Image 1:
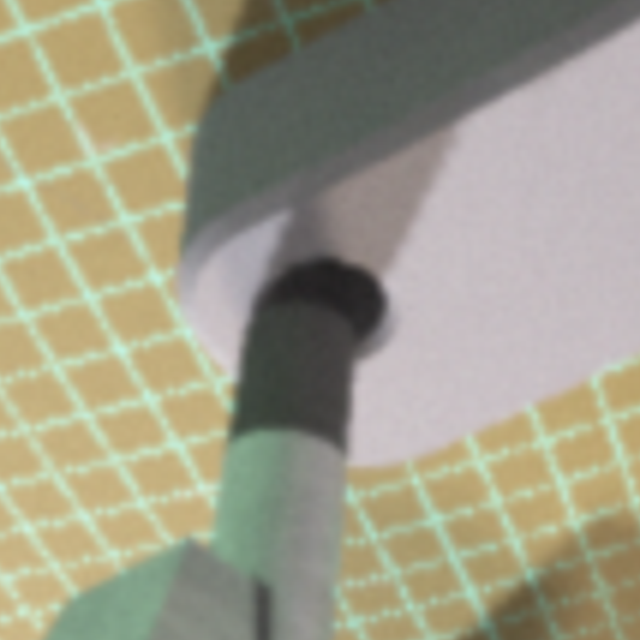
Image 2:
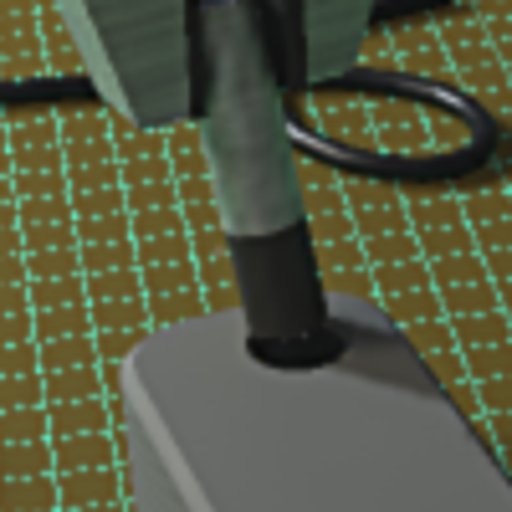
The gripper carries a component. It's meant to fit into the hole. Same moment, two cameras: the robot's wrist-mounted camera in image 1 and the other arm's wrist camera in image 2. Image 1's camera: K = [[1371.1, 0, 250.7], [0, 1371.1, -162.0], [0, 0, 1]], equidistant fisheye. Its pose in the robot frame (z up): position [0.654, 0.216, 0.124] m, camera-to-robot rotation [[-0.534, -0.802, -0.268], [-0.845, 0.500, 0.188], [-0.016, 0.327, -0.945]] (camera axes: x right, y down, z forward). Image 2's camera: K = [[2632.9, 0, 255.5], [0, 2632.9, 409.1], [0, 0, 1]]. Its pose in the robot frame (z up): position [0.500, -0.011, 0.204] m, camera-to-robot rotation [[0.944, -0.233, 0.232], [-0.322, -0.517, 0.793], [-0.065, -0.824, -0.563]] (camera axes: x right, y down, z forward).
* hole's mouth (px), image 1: (326, 313)
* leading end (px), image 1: (299, 336)
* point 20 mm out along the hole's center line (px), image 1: (333, 467)
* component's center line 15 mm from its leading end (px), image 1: (284, 469)
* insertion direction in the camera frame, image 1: [0.02, -0.33, 0.94]
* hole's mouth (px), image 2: (299, 341)
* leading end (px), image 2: (288, 322)
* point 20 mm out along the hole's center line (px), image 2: (290, 203)
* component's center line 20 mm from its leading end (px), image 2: (254, 178)
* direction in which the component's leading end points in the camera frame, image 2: [0.22, 0.87, 0.44]
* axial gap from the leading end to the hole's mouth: 1 mm
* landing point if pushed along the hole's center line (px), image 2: (289, 329)
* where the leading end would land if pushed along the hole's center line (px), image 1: (299, 329)
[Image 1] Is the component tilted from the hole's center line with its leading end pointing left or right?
right
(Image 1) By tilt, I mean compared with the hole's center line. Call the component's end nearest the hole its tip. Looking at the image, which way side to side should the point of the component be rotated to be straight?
Left
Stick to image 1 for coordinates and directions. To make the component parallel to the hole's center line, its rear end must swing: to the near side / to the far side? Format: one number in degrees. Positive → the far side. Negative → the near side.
-10
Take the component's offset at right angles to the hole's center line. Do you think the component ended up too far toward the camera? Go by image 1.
No
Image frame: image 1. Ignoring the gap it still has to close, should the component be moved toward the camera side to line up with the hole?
Yes
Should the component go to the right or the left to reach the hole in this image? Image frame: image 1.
The right
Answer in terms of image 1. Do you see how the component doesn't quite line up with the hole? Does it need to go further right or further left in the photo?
It needs to go further right.
